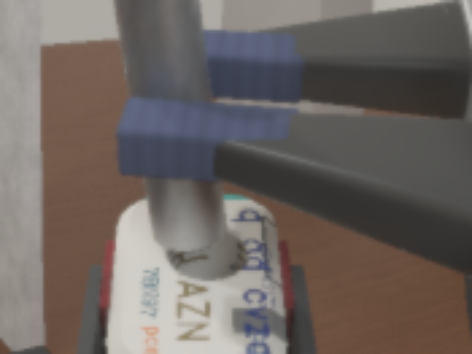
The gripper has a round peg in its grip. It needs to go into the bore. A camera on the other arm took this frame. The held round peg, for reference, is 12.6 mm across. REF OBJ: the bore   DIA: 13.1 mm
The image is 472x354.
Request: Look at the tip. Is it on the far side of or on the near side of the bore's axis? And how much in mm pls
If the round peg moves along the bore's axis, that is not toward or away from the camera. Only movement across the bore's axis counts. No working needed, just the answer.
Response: Far side, 2.4 mm
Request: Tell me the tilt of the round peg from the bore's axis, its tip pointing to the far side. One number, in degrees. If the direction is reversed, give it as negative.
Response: -6
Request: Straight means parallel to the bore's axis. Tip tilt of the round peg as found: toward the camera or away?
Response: As found, the tip is tilted 6° toward the camera.
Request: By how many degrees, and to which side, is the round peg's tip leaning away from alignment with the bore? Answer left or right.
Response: 7 degrees, right
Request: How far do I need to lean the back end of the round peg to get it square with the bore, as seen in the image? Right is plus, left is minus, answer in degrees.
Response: 7°
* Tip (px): (190, 234)
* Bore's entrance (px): (208, 251)
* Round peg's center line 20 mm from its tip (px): (175, 129)
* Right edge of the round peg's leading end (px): (220, 231)
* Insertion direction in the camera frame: [0.00, 0.75, 0.66]
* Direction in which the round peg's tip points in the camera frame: [0.12, 0.81, 0.58]
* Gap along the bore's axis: 1.6 mm
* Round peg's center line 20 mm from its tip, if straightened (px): (190, 135)
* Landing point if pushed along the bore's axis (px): (190, 242)
